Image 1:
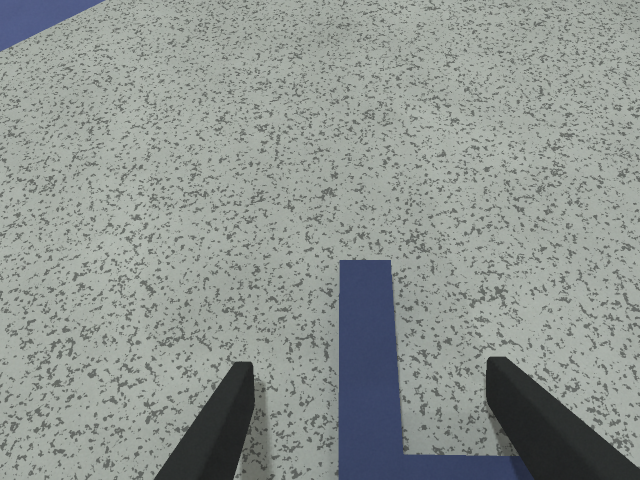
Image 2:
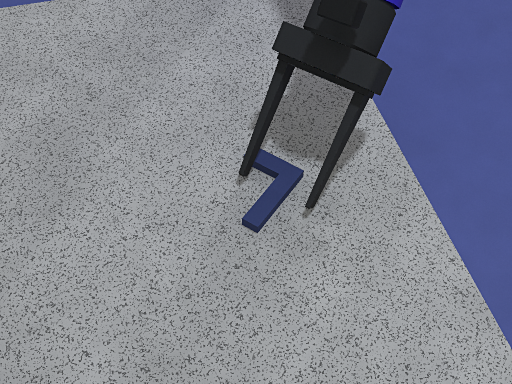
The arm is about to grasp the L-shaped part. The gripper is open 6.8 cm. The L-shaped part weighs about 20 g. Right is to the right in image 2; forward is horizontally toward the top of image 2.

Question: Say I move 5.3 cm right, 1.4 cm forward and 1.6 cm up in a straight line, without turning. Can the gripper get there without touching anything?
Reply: Yes
